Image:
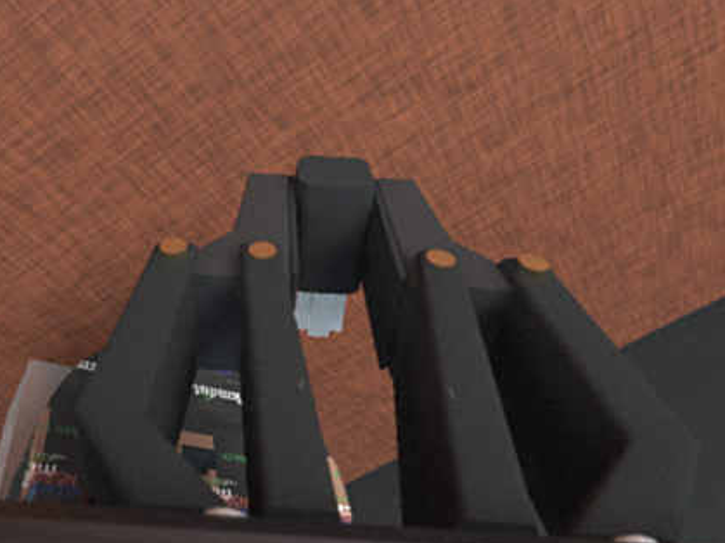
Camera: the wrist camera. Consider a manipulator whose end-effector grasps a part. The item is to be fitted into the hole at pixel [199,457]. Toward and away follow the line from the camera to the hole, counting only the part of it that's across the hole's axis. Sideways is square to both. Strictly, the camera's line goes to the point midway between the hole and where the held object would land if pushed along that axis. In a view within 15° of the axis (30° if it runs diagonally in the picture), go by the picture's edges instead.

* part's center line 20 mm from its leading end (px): (324, 258)
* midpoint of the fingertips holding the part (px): (326, 219)
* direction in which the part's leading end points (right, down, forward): [-0.01, 0.85, 0.52]
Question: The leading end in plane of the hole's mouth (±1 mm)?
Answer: no
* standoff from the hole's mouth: 70.3 mm
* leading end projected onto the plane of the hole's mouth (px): (201, 477)
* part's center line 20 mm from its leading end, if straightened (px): (359, 263)
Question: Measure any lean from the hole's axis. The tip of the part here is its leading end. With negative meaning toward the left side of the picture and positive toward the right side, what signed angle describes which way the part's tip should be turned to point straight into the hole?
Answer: -21.1°
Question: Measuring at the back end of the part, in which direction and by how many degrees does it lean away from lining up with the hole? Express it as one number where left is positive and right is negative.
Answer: +21.1°
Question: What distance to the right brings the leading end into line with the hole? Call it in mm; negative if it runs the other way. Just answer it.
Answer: -4.3
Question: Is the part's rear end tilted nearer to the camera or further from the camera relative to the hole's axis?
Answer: nearer
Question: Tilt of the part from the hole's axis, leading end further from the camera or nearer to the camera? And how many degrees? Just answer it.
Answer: 15.5 degrees further
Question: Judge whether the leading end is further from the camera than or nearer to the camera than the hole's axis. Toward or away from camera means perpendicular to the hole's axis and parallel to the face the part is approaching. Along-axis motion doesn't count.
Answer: nearer
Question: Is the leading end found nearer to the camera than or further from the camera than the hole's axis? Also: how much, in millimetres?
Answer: 5.3 mm nearer
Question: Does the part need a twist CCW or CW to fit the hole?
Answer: It needs an 11.9° twist CCW.
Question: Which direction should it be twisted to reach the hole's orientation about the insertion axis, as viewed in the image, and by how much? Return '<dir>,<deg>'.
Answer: counterclockwise,11.9
